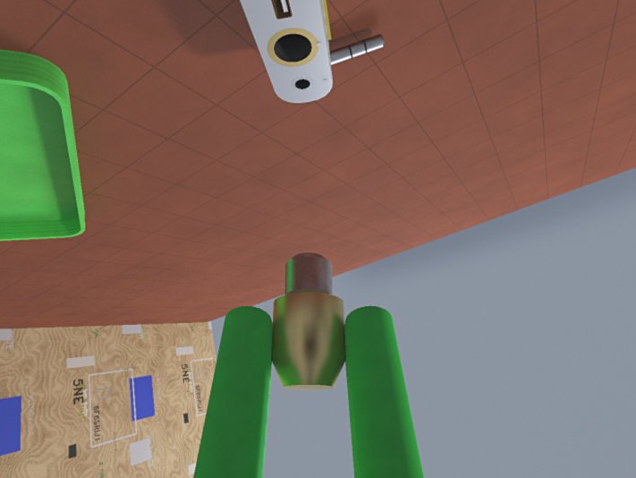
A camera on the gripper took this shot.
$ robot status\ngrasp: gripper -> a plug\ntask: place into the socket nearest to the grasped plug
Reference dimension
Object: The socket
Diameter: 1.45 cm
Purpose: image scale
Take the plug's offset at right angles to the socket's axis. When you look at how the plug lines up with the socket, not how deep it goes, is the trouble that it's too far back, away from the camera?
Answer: No
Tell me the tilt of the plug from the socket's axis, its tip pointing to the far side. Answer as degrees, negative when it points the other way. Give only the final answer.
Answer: 9
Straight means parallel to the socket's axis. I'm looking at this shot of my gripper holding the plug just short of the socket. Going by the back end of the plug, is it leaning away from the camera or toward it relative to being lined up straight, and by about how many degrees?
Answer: Toward the camera, 9°
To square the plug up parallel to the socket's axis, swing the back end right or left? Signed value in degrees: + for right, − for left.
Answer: 4
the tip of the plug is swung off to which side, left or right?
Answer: right
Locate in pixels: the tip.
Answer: [308, 259]
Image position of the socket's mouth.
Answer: [292, 48]
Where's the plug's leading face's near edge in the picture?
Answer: [308, 252]
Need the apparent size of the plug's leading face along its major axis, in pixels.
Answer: 32
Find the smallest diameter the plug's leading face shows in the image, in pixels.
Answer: 13
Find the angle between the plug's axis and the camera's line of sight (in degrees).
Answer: 67
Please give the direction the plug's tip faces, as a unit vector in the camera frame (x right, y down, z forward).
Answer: [0.00, -0.88, 0.47]
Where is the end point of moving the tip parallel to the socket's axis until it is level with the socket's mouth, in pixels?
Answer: [292, 46]
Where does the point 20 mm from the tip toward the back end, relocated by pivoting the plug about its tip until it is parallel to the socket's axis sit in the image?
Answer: [313, 325]
